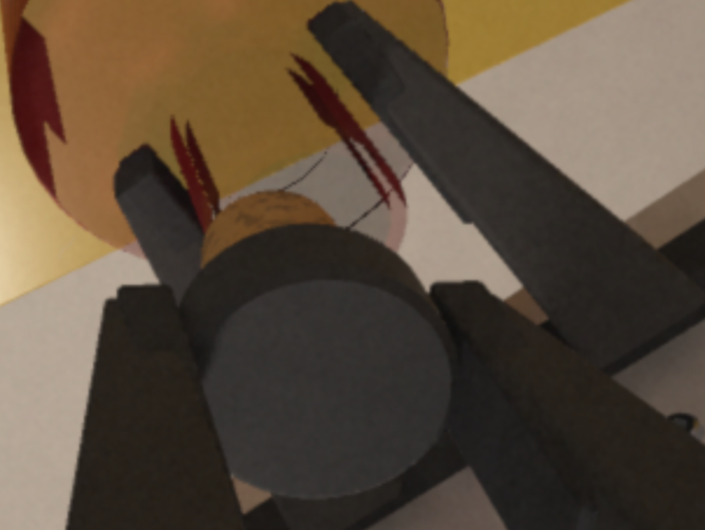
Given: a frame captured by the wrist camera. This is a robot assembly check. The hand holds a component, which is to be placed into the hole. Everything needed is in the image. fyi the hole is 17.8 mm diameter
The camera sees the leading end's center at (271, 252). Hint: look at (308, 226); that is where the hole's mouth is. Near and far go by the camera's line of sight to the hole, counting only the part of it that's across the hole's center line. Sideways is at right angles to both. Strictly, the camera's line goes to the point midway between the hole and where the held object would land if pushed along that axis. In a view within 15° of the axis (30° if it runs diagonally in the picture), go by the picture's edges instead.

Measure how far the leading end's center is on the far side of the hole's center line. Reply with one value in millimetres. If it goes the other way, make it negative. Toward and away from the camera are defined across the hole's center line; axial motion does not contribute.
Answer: +1
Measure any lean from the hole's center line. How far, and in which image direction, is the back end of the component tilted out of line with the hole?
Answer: 3° to the left
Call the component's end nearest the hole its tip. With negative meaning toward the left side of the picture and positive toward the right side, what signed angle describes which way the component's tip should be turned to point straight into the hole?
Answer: -3°
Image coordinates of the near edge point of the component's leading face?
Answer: (242, 196)
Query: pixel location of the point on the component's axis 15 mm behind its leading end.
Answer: (297, 327)
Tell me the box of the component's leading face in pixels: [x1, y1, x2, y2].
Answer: [201, 190, 341, 313]
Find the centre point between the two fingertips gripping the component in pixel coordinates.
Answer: (294, 330)
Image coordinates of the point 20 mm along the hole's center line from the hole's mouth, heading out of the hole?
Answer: (368, 335)
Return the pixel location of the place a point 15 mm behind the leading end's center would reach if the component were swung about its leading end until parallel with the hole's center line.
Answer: (309, 334)
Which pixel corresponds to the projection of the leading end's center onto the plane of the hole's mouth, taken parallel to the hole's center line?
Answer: (269, 248)
